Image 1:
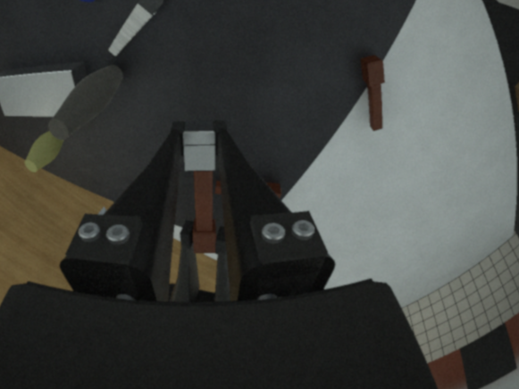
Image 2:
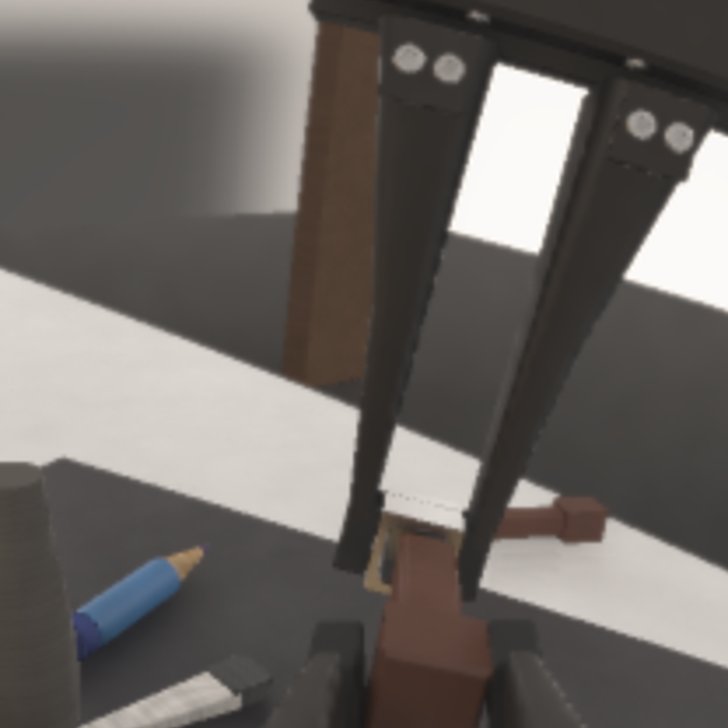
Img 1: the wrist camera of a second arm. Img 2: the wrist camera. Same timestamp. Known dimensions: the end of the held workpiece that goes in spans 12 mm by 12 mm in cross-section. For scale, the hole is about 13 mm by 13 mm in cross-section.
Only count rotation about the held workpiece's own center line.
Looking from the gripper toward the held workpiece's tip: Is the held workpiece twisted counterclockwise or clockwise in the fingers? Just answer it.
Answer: Clockwise
